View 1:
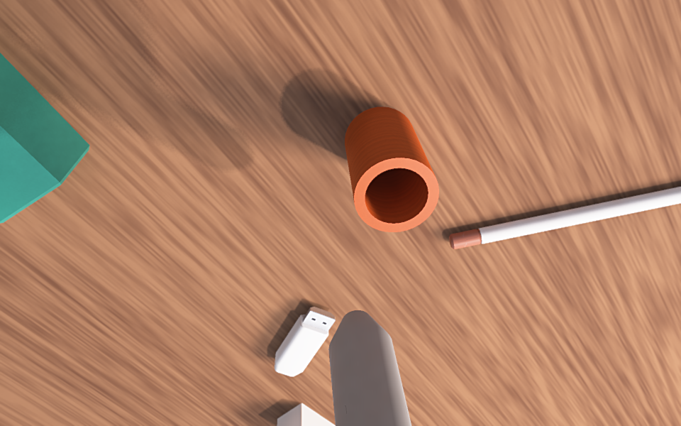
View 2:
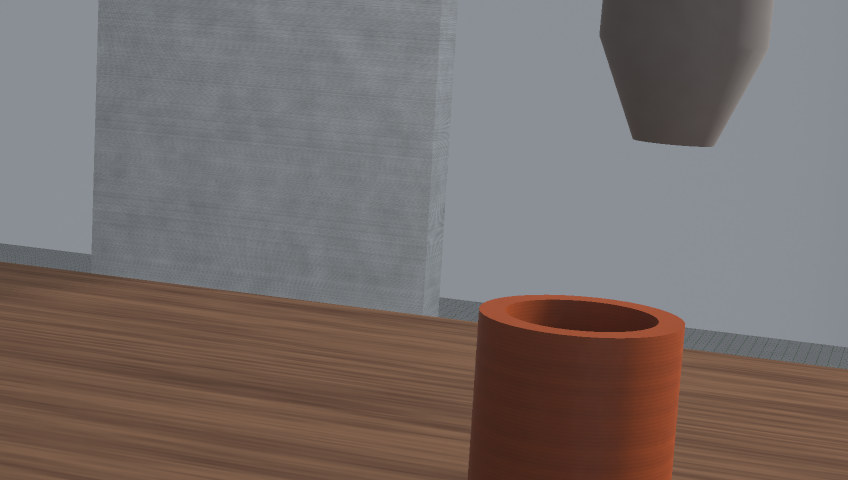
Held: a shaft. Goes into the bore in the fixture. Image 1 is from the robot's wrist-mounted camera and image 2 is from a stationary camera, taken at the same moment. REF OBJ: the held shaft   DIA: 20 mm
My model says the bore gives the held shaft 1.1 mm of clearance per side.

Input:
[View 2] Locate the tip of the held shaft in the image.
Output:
(673, 142)
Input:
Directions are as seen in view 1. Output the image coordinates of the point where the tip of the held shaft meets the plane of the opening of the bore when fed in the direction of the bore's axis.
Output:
(349, 268)
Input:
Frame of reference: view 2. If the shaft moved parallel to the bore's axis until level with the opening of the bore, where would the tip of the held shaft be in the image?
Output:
(653, 373)
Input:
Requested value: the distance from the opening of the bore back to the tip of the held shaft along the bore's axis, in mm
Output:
29 mm
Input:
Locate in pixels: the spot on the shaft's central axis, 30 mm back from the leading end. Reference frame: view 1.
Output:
(368, 395)
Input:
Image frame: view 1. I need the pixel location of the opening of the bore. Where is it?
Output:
(396, 196)
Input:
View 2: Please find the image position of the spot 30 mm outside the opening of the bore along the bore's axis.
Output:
(597, 107)
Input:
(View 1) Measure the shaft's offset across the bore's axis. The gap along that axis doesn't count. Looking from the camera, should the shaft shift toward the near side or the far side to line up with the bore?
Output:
Near side
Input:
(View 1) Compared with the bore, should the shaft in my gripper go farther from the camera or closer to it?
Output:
It should go closer to the camera.
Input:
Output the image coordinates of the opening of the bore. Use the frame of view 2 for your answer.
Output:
(581, 315)
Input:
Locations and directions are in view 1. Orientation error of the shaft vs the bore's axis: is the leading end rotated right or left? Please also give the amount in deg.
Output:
left, 1 degree
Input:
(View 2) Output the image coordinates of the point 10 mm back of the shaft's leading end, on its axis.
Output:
(681, 59)
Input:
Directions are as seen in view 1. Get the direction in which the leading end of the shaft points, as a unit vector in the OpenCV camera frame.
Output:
[-0.10, -0.52, 0.85]
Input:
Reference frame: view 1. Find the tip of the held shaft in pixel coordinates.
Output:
(356, 321)
